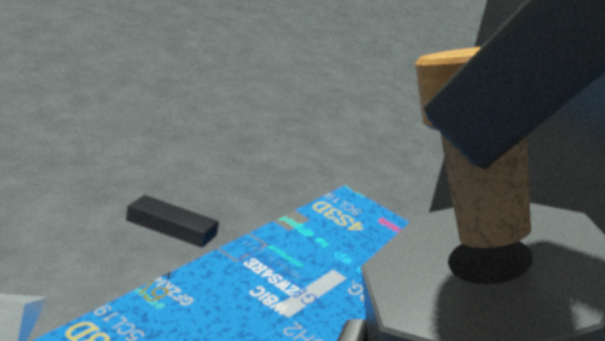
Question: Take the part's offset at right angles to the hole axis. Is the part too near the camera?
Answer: No
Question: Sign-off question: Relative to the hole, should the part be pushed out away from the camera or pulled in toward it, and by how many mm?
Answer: In toward the camera, 1.3 mm
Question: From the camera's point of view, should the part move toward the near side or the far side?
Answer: Toward the near side.
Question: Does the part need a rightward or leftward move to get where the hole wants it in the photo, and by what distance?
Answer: Leftward, 1.1 mm
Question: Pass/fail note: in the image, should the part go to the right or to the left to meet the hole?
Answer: To the left
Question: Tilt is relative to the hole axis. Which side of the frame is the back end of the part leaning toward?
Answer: Left
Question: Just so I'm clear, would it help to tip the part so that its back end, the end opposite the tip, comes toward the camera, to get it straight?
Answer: Yes
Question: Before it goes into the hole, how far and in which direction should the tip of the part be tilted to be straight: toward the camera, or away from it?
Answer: 12° away from the camera
